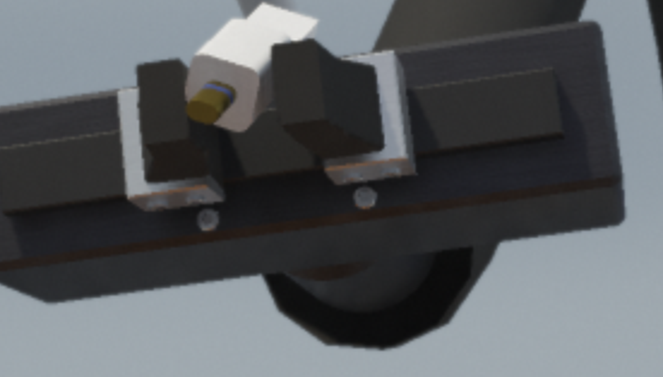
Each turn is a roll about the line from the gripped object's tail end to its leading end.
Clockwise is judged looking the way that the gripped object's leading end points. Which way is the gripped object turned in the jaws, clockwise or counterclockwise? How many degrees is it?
23° counterclockwise
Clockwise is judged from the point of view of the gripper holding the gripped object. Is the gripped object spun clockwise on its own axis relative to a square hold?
no
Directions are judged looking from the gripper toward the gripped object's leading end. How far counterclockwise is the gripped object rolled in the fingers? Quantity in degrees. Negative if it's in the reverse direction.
23
